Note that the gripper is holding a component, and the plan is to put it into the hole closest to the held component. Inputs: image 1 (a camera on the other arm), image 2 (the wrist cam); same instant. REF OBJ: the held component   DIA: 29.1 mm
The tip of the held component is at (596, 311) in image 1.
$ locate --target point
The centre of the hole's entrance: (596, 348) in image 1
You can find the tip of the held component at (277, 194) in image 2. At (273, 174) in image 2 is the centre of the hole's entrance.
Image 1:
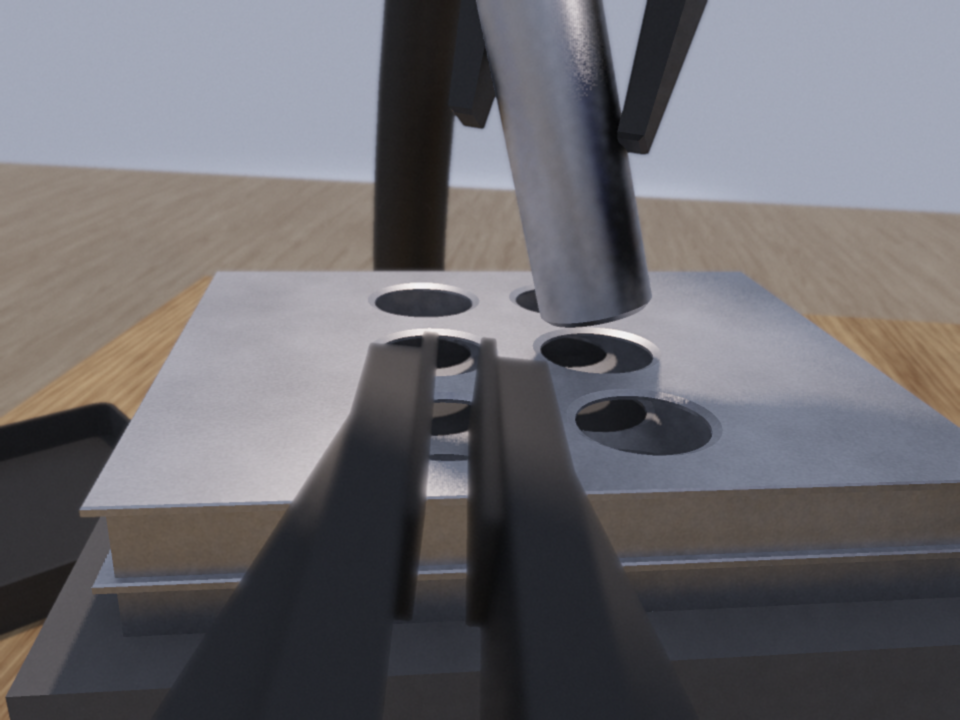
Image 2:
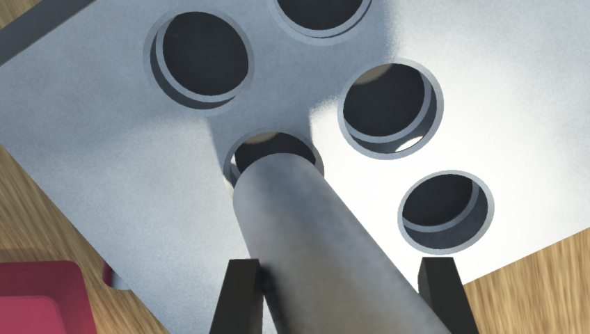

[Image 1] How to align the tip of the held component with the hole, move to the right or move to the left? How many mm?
0.7 mm right
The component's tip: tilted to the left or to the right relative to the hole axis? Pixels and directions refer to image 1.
Right
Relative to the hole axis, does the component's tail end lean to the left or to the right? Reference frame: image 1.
Left
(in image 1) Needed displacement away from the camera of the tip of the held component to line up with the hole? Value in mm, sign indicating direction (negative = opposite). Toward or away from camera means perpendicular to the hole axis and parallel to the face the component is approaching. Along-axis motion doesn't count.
-2.9
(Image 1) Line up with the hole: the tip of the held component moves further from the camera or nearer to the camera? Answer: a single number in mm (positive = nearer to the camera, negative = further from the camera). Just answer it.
2.9
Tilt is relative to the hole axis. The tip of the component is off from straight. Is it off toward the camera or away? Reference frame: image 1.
toward
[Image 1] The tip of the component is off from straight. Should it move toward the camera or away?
away
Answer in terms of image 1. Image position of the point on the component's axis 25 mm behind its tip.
(579, 217)
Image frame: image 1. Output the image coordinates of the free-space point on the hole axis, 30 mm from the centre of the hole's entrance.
(606, 235)
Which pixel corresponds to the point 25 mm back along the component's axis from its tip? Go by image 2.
(299, 233)
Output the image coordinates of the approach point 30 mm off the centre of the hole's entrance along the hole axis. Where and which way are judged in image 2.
(270, 220)
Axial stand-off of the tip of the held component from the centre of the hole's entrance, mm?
9.1 mm
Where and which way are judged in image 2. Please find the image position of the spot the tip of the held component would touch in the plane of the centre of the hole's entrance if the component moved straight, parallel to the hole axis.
(278, 182)
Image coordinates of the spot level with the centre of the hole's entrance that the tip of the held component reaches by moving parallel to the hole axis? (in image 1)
(594, 344)
